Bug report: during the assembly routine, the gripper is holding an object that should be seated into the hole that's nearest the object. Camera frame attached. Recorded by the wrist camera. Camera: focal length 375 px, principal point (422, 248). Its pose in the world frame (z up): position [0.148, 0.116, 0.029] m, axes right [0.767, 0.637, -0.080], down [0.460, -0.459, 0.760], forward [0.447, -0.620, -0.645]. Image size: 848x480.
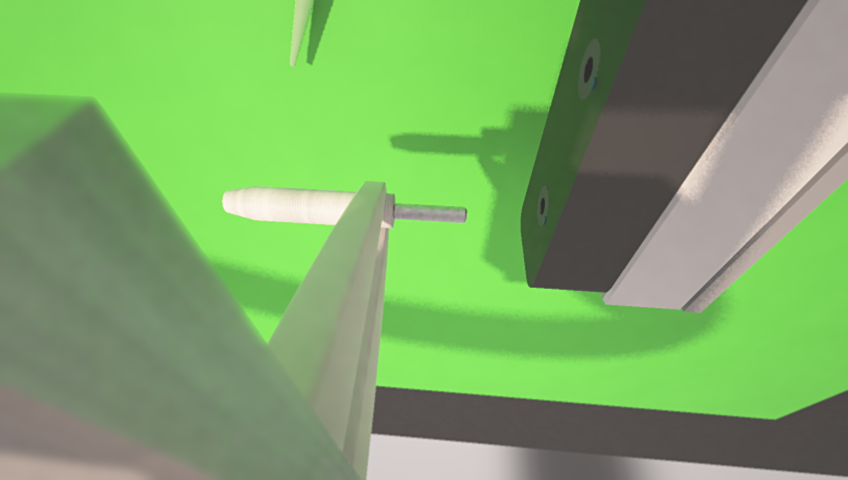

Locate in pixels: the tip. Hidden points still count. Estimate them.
(466, 215)

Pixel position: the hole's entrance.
(542, 206)

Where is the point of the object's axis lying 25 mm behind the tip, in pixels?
(365, 209)

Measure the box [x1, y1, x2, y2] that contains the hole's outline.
[540, 197, 545, 214]

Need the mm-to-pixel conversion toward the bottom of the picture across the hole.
4.0

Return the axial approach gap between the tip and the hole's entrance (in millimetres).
19.2 mm

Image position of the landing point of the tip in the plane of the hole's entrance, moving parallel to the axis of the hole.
(546, 219)

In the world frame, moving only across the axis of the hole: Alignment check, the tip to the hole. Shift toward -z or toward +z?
-z

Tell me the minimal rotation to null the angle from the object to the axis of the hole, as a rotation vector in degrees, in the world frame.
[0, 0, 0]

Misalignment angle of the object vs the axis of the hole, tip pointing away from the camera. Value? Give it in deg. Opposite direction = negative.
0

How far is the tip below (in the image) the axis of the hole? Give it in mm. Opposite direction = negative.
3.3

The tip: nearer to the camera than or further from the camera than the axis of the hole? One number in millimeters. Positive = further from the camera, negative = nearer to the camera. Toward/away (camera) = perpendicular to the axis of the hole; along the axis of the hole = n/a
-4.8

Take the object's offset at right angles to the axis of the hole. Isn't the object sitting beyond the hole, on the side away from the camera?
No

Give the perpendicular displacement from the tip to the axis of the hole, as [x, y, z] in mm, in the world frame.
[0.6, -0.7, -5.7]
